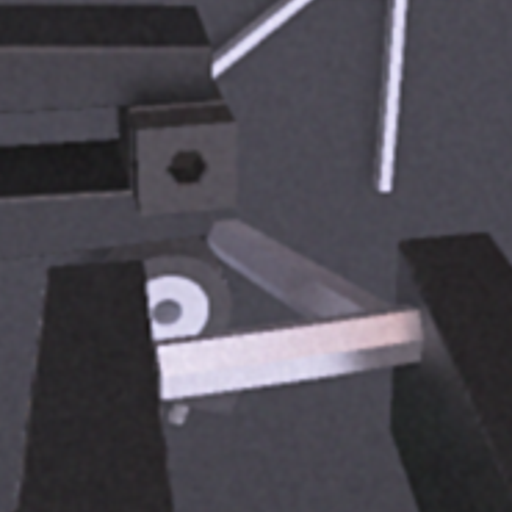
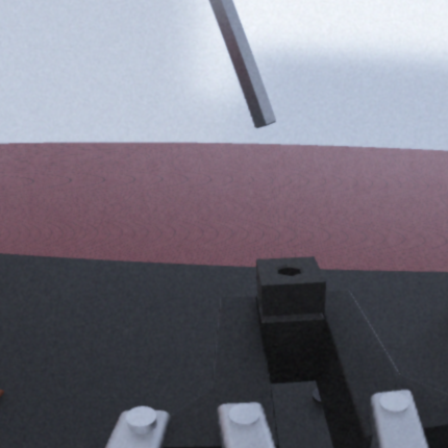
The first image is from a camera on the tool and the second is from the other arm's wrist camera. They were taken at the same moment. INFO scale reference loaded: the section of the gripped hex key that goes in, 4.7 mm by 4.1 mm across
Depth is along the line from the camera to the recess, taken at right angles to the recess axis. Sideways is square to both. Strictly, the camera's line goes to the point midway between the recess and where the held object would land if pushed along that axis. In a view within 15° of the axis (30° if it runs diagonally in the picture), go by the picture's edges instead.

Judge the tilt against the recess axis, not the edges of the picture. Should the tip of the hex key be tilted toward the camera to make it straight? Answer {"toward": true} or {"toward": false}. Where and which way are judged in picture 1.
{"toward": true}
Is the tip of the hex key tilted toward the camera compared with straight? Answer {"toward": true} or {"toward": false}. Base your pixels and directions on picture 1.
{"toward": false}
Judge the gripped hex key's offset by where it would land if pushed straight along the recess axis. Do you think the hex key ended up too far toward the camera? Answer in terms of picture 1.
Yes
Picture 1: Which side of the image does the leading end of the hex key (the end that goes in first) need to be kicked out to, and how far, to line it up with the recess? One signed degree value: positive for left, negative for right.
-9°
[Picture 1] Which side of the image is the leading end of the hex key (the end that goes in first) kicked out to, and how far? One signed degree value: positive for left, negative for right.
9°
